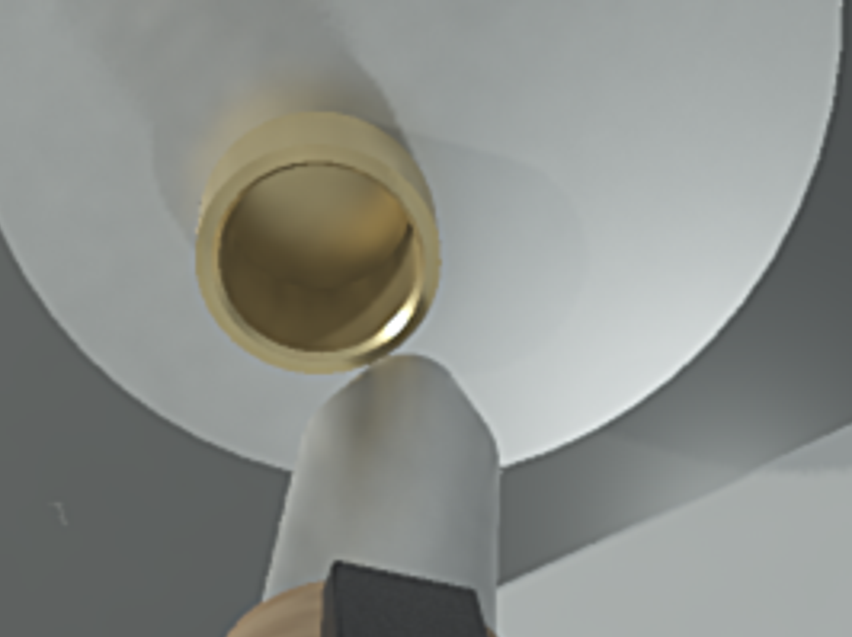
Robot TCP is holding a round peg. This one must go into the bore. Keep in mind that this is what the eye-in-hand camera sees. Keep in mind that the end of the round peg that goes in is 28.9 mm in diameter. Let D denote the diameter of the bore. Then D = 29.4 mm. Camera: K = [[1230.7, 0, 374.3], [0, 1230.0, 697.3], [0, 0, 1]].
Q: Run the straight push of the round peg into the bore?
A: Not yet. Tilt the round peg's rear end 7 degrees to the right and 3 degrees away from the viewer, pivoting on its leading end. Move the round peg 12 mm to the left and 18 mm toward the viewer. Then push it straight in.
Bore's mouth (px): (318, 267)
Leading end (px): (407, 402)
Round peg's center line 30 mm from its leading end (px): (391, 521)
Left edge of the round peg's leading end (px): (352, 402)
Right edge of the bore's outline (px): (418, 262)
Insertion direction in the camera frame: [-0.03, -0.74, 0.68]
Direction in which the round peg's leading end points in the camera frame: [0.09, -0.70, 0.71]
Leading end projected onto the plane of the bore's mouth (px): (404, 370)
